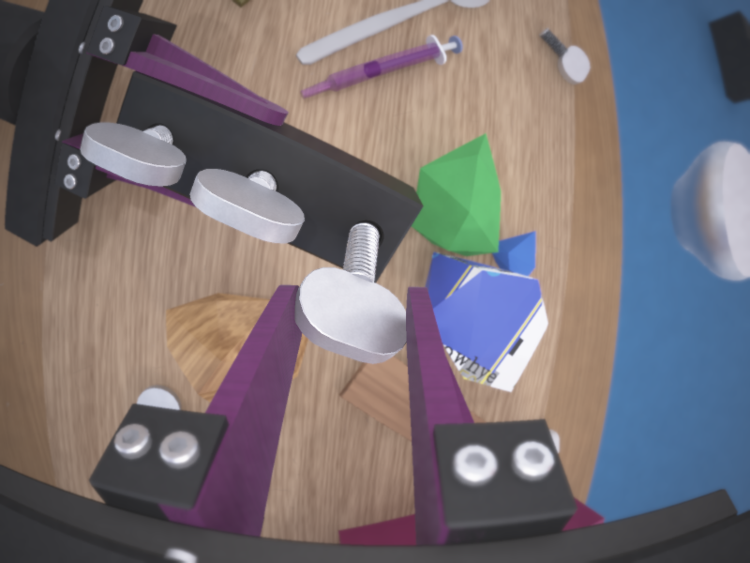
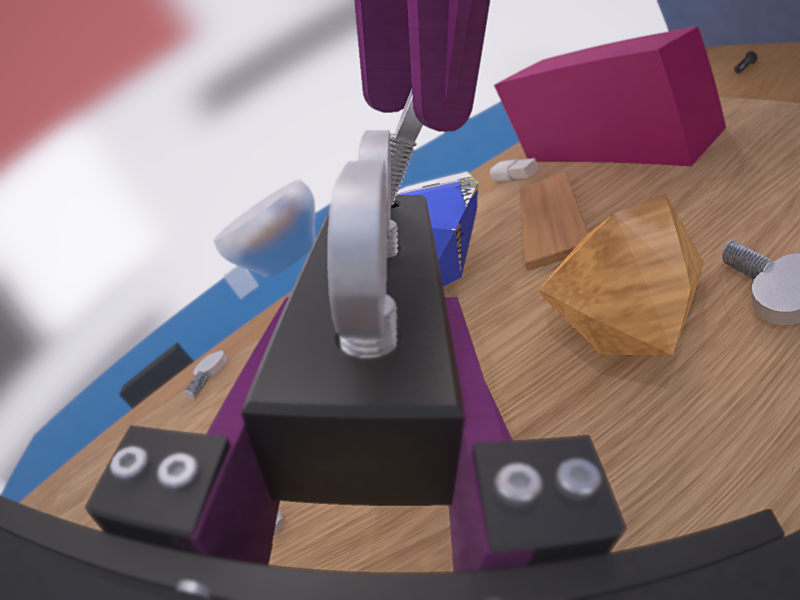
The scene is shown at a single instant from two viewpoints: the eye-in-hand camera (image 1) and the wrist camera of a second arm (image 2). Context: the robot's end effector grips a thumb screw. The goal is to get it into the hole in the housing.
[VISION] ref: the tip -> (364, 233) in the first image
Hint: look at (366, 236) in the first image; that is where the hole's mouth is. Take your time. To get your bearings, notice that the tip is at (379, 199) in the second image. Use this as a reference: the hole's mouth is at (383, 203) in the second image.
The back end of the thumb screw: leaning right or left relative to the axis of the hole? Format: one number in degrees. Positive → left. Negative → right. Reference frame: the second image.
-21.1
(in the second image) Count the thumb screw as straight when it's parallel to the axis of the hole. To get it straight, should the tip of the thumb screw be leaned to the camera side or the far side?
Lean it 2.2° to the far side.
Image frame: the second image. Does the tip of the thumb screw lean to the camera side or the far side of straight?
It leans to the camera side, by 2.2°.
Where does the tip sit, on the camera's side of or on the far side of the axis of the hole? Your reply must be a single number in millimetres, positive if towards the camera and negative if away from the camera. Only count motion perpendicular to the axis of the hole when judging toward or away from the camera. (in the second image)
1
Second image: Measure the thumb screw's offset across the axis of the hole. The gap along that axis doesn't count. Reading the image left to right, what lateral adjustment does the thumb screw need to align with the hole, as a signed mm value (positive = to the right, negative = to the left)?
+1 mm
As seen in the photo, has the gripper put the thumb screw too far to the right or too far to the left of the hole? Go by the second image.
It has put it too far to the left.
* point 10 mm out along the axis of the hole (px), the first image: (367, 249)
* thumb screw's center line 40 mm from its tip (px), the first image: (350, 335)
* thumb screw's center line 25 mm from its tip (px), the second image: (406, 129)
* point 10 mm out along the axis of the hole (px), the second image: (383, 174)
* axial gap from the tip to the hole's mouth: 2 mm
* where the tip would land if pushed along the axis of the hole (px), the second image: (379, 205)
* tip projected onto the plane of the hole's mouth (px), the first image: (364, 231)
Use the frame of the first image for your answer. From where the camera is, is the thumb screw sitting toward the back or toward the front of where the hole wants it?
front
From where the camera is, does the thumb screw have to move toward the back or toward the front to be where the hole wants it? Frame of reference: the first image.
back
